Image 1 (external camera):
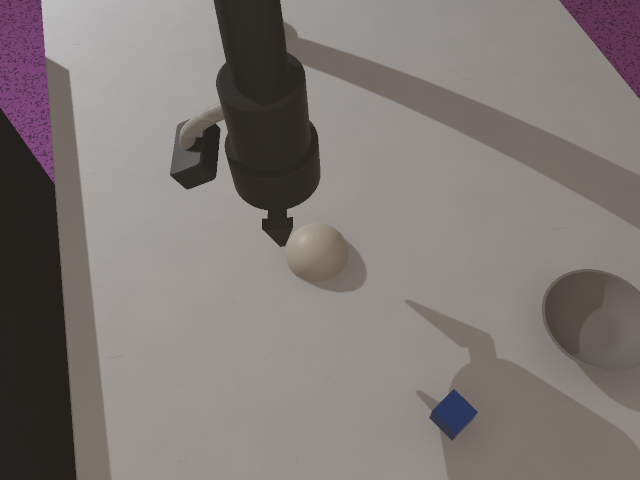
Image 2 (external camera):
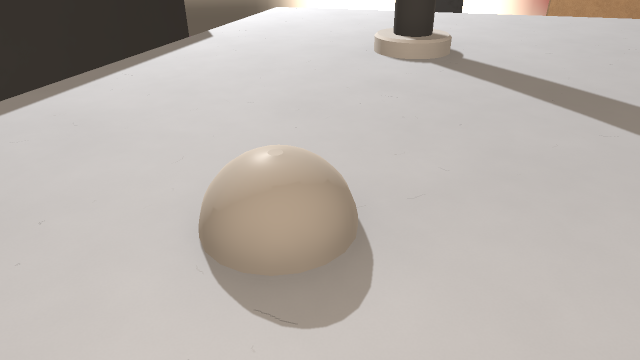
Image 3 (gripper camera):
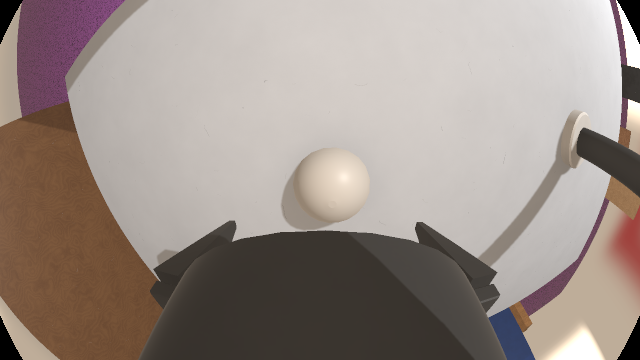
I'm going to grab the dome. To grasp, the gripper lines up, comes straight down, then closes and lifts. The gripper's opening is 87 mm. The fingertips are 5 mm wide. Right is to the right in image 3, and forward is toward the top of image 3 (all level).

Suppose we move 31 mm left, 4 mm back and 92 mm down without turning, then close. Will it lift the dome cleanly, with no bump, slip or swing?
No
